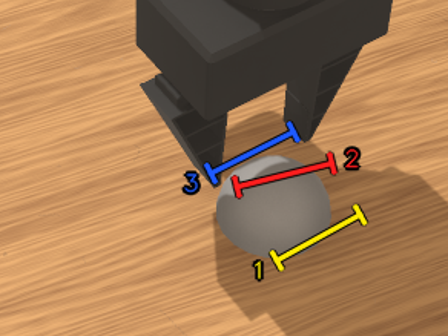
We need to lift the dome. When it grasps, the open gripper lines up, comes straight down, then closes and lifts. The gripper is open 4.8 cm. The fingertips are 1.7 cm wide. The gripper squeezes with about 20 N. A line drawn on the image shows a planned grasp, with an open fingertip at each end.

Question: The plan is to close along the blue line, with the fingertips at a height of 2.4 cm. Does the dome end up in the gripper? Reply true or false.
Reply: false
